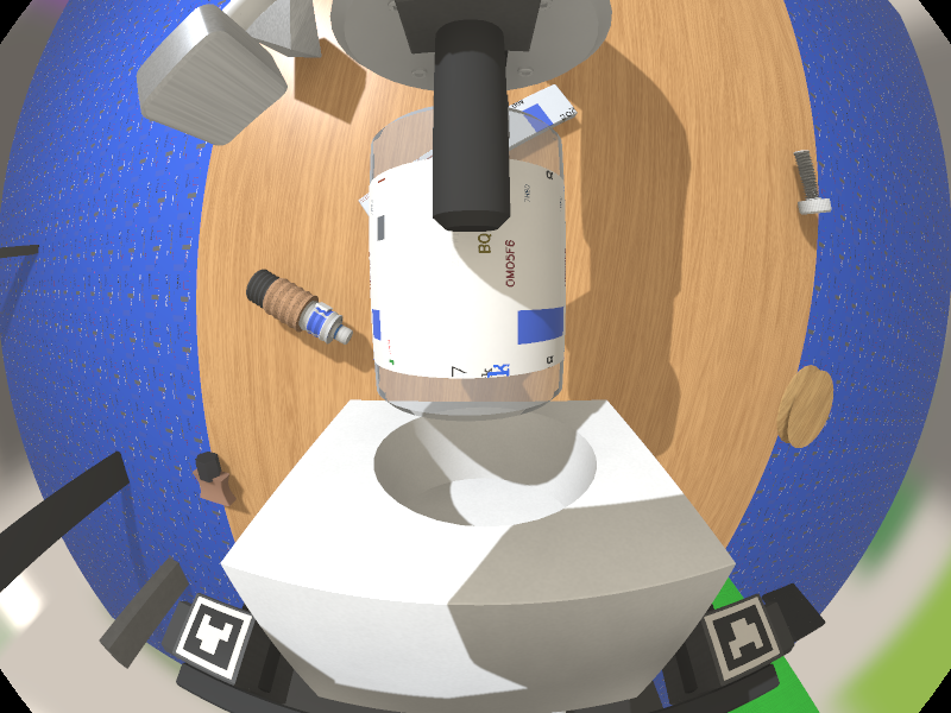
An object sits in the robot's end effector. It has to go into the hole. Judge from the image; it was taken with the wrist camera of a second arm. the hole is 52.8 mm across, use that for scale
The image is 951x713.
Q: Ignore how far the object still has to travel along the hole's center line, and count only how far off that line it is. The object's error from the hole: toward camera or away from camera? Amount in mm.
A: Away from camera, 9.6 mm.
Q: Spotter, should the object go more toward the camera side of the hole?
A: Yes
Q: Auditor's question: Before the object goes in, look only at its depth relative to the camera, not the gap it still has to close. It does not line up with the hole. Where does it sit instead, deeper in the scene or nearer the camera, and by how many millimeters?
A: Deeper in the scene, 9.6 mm
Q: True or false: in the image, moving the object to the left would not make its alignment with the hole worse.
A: False
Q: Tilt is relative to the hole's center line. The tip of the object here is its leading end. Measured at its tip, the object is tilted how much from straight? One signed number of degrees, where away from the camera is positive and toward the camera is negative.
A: -3.2°
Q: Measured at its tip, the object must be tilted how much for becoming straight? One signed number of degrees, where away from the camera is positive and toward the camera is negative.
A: +3.2°
